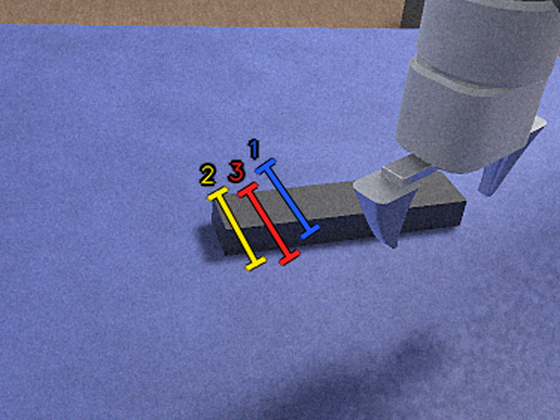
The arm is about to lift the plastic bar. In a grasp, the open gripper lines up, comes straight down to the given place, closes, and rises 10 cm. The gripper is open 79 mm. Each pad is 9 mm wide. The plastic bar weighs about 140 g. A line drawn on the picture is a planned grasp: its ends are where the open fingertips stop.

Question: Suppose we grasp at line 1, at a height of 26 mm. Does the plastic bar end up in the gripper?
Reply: No
